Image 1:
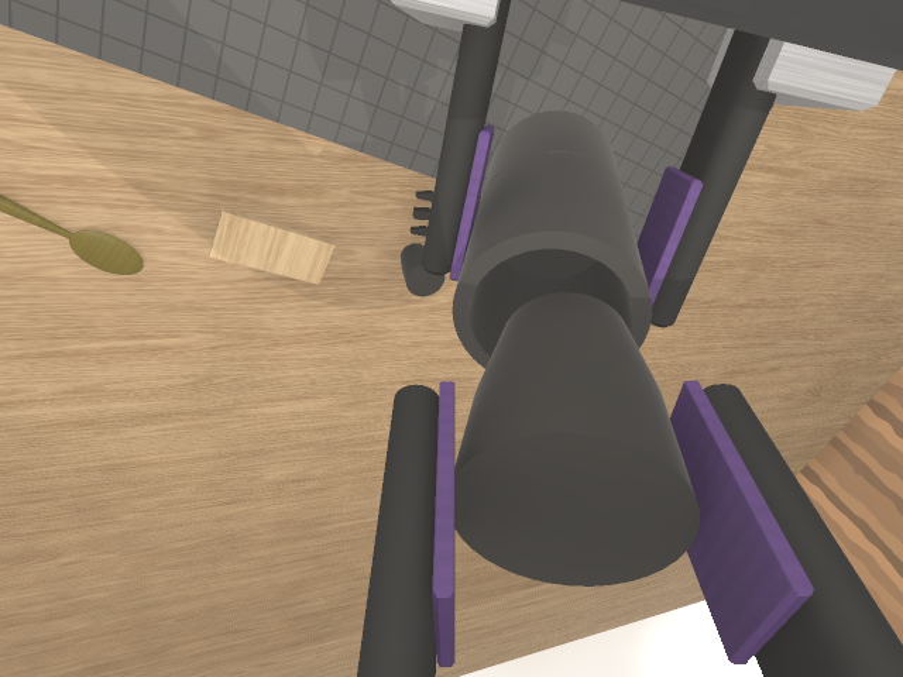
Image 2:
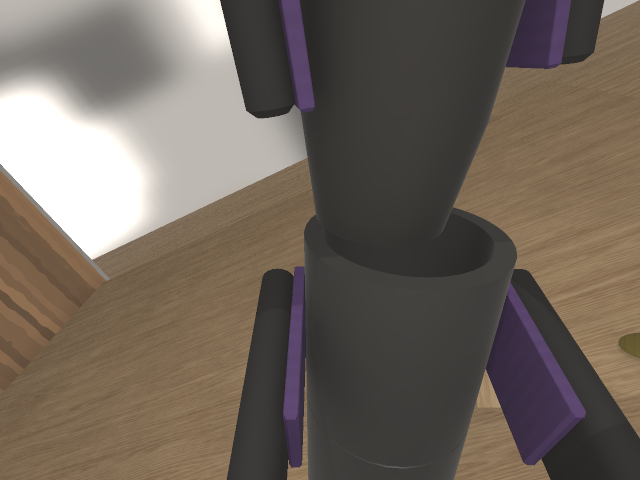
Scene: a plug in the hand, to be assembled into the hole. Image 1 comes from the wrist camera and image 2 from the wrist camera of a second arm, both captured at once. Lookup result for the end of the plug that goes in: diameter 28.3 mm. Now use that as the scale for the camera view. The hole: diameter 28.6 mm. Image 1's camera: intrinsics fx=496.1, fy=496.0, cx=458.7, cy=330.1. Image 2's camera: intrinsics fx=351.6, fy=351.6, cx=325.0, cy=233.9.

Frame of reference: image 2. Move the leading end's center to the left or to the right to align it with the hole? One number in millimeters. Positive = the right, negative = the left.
4.8
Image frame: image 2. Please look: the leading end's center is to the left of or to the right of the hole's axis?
Left
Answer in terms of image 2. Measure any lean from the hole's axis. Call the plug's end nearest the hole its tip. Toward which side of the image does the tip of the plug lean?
Left
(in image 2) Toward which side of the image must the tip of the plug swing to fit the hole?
Right
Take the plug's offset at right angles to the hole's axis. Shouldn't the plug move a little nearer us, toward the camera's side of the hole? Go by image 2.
Yes
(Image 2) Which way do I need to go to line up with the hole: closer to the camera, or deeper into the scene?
Closer to the camera.
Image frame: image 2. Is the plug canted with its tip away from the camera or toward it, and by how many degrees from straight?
Tip away from the camera, 3°
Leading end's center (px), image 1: (564, 346)
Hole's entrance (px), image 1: (548, 319)
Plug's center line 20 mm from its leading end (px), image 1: (565, 426)
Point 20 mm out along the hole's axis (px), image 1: (547, 401)
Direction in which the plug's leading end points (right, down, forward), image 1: [0.16, -0.57, 0.81]
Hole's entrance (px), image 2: (405, 232)
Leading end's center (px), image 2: (378, 214)
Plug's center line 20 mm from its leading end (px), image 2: (393, 96)
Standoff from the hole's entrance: 1.7 mm
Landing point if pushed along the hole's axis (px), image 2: (378, 223)
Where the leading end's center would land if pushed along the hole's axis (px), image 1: (564, 340)
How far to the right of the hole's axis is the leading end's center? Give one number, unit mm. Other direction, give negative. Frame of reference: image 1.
2.8
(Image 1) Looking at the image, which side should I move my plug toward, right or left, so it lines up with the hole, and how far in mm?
Left, 2.8 mm
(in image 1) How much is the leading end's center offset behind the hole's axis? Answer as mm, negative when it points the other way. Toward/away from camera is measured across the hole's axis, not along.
4.9
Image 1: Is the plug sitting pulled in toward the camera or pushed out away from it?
Pushed out away from the camera, 4.9 mm.
